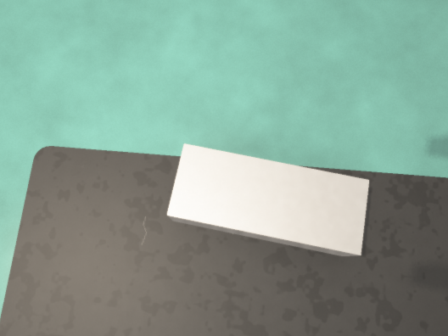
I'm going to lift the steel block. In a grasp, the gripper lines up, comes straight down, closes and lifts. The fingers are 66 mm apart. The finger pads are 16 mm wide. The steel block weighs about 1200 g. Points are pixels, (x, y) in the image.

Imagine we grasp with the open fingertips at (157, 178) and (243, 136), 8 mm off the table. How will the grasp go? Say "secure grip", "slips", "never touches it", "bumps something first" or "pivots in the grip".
slips
